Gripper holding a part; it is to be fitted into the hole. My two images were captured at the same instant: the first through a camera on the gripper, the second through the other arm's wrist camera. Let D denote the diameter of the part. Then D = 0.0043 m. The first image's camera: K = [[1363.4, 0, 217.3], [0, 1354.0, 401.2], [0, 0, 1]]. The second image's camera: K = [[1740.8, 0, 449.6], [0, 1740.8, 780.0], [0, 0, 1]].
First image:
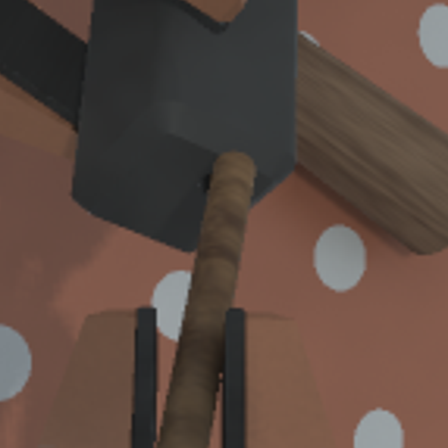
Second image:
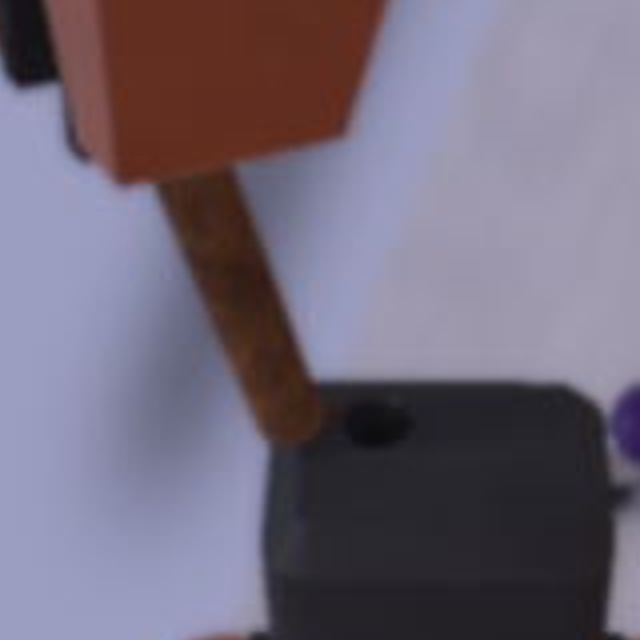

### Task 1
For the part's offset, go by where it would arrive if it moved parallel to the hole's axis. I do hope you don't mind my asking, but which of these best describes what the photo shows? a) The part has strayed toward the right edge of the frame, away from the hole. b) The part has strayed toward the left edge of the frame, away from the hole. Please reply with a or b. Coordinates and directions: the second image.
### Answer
b
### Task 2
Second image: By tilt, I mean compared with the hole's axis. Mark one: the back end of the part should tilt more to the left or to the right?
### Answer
right
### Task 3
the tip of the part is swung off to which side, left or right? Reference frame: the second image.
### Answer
right
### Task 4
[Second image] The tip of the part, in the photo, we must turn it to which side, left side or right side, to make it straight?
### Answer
left
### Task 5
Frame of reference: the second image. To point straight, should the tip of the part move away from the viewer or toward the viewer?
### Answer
toward
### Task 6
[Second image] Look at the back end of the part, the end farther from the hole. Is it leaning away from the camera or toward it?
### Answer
Toward it
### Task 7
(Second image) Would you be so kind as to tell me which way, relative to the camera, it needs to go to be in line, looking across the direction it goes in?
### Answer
Away from the camera
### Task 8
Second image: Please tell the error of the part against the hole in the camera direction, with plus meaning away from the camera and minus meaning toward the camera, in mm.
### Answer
-1.2 mm
